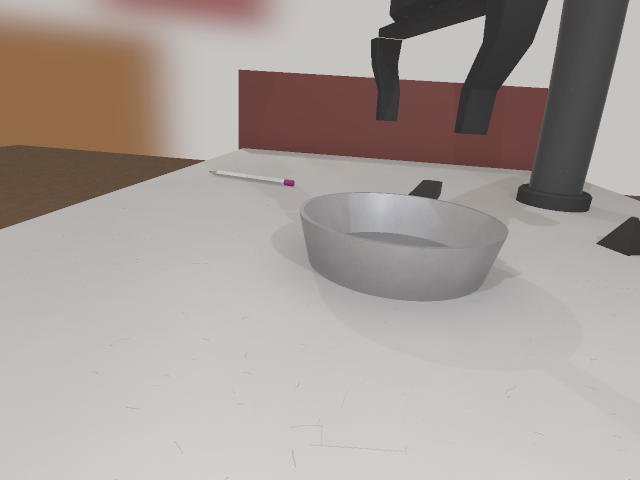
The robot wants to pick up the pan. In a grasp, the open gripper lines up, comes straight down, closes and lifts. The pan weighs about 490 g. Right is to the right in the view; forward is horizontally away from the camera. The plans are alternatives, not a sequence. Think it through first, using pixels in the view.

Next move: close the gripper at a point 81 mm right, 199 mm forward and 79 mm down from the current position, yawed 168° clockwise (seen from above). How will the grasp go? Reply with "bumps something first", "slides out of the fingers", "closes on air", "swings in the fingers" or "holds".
Open fingertips: [410, 181] and [473, 201]
Their height above the table: 24 mm
Way in: clear.
The fingers overlap it by 11 mm from their tips.
They meet a corner or a slope.
That's too steep for friction to hold.
Answer: slides out of the fingers

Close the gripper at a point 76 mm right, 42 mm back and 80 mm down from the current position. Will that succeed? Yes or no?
Open fingertips: [485, 240] and [615, 311]
Their height above the table: 23 mm
Way in: a finger hits the pan at [496, 221].
Answer: No
